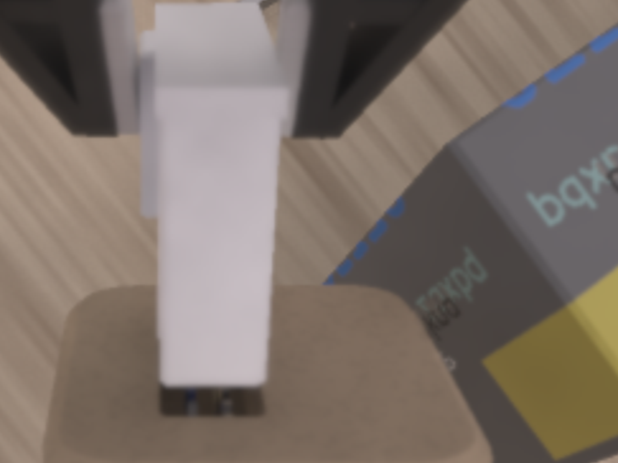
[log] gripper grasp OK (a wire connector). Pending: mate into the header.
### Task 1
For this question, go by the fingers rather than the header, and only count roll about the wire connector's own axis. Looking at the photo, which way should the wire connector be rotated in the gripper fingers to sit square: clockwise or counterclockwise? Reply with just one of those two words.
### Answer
clockwise
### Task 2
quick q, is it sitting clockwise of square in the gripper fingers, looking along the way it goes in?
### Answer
no
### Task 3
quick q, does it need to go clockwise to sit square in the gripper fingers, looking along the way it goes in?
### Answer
yes
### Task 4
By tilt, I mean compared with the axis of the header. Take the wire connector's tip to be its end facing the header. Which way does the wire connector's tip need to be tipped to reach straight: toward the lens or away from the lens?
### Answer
Toward the lens, by 4°.
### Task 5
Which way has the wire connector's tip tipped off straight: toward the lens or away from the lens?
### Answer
Away from the lens, by 4°.
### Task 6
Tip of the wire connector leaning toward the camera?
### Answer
No
